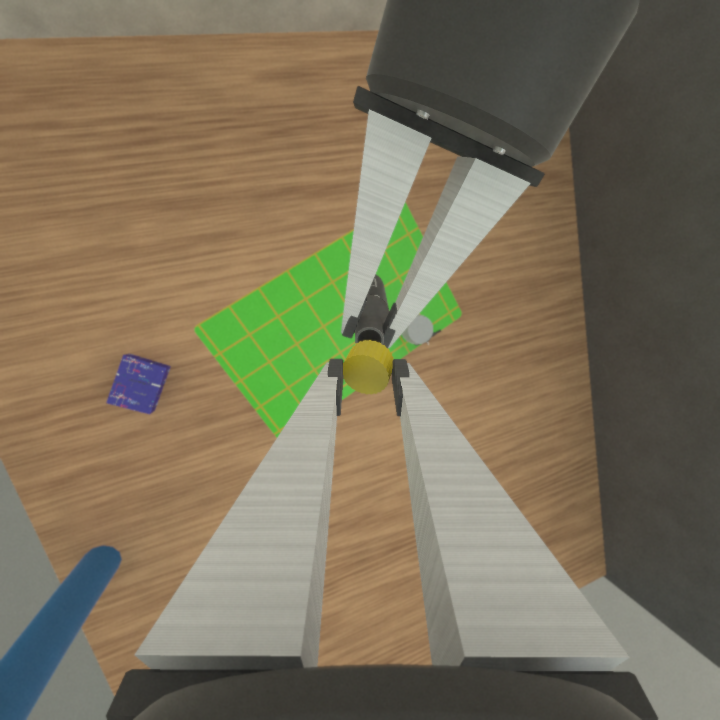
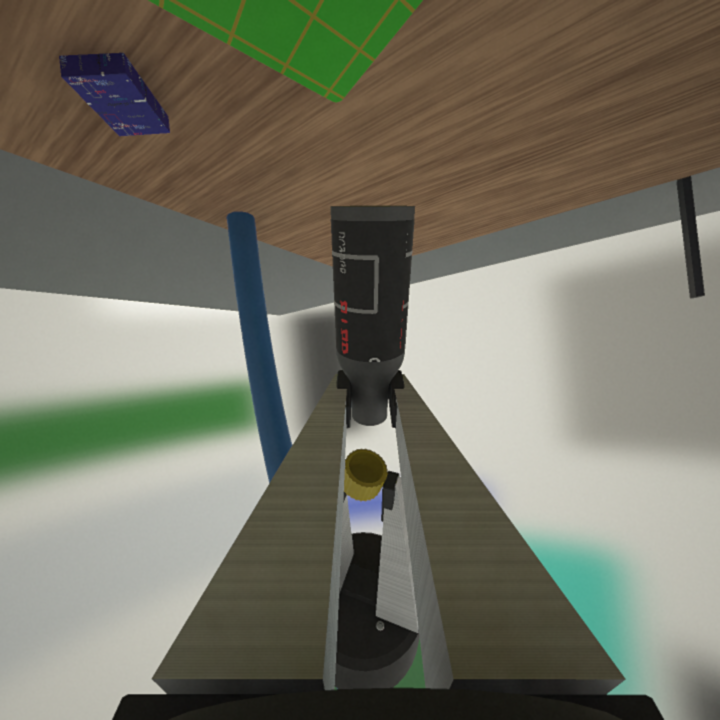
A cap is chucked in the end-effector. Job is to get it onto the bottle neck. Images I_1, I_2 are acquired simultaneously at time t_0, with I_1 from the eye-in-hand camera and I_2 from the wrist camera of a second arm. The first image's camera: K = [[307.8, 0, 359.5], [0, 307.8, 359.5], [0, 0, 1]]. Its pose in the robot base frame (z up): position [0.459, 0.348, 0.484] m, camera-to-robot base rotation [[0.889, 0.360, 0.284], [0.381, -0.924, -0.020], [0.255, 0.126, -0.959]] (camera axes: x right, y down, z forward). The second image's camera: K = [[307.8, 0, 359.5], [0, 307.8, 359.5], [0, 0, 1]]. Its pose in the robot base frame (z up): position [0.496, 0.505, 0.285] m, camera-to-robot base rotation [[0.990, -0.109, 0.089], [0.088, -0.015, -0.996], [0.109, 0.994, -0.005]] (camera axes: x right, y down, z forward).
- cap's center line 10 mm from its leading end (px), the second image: [361, 478]
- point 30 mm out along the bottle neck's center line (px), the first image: [370, 368]
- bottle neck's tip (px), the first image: [369, 340]
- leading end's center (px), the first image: [371, 360]

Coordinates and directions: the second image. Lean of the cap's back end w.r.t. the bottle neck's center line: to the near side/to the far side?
far side

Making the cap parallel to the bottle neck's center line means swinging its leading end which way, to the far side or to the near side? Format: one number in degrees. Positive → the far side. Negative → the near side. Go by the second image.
8

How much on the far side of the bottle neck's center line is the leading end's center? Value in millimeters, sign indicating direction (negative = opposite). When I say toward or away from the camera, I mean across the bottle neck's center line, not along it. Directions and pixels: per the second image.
-4.6

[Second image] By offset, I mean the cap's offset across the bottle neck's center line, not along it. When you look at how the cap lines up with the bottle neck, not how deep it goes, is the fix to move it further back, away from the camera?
Yes
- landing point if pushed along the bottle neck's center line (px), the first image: [369, 333]
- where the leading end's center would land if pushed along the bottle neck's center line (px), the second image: [366, 421]
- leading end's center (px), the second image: [366, 466]

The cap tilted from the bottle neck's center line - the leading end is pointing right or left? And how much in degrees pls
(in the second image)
right, 14 deg

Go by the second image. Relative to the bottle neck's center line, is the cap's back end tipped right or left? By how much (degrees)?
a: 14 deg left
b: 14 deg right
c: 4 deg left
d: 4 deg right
a
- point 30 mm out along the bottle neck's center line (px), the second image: [368, 460]
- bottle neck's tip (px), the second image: [369, 415]
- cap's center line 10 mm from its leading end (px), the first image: [366, 371]

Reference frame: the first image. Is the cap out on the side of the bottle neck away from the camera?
No
